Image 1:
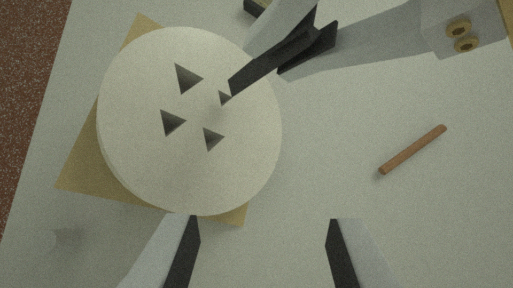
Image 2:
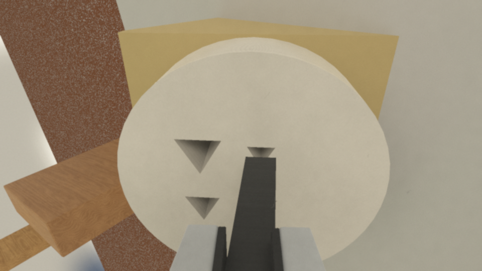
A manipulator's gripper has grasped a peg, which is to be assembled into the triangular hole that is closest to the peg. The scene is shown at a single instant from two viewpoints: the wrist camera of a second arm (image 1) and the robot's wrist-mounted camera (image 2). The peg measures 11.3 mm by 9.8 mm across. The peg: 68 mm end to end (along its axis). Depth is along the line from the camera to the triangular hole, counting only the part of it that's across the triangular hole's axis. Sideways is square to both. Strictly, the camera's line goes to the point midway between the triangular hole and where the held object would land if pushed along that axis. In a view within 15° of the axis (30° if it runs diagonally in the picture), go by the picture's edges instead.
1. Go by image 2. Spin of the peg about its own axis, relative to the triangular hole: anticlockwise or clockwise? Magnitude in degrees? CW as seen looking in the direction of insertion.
Anticlockwise, 2°

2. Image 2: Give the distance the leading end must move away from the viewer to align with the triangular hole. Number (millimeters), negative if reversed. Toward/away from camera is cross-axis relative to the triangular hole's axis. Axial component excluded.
3.0

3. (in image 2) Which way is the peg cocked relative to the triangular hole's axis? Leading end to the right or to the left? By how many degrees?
Right, 2°

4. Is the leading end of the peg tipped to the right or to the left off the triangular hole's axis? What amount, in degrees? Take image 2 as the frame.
Right, 2°

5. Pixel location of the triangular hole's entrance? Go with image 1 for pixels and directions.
(224, 97)

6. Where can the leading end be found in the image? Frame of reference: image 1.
(233, 88)

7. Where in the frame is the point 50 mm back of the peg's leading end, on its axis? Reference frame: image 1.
(284, 52)

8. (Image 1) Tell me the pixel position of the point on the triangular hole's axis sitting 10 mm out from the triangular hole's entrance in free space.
(231, 93)

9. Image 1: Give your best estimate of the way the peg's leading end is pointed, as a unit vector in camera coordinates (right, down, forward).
[-0.54, 0.14, 0.83]

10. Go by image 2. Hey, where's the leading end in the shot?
(260, 163)

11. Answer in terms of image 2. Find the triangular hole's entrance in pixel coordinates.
(260, 154)

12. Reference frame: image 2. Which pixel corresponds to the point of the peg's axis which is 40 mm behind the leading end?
(252, 250)

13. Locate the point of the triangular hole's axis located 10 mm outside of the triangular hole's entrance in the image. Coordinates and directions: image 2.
(260, 167)

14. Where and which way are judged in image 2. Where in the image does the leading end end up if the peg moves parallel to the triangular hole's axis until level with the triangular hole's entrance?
(261, 148)

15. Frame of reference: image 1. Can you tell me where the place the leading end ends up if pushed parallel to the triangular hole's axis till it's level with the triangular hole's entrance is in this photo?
(225, 94)

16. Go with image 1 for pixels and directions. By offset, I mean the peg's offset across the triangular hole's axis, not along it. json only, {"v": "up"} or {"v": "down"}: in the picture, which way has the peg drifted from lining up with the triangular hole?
{"v": "up"}
